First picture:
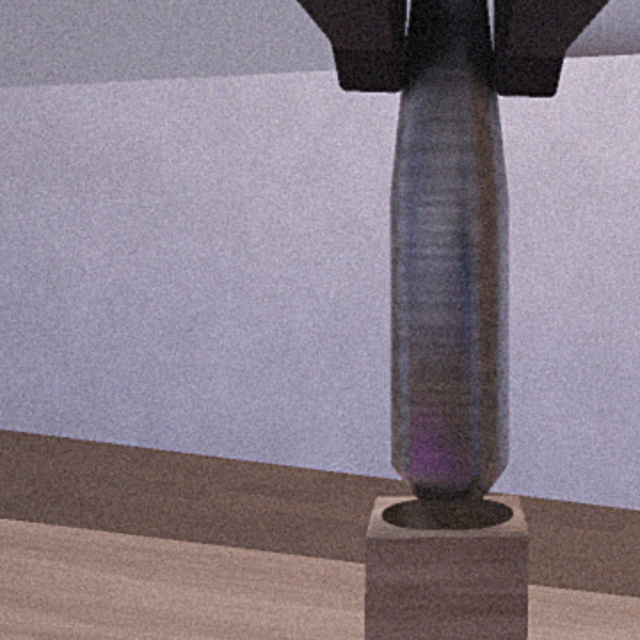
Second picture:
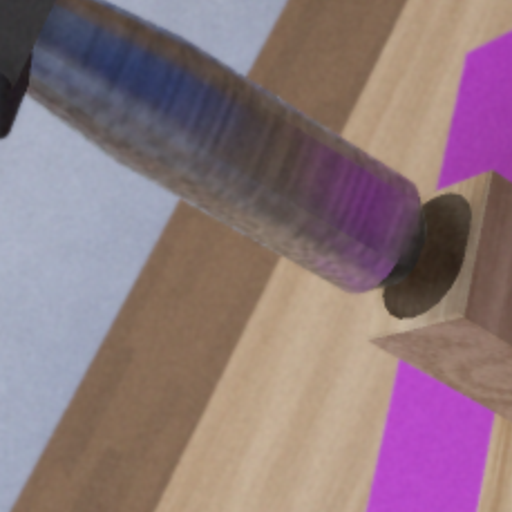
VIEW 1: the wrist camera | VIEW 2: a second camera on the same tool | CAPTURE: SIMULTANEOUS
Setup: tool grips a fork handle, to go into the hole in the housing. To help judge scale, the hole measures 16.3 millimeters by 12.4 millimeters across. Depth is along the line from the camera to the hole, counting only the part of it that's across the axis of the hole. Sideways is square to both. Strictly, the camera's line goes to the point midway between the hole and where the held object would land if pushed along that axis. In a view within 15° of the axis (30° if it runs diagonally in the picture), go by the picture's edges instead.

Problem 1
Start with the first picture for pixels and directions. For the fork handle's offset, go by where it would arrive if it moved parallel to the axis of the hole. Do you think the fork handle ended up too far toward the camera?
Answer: No
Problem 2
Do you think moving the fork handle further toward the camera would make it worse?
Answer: No
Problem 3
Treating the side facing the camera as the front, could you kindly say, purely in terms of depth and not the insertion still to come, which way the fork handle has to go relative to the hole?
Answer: Toward the front
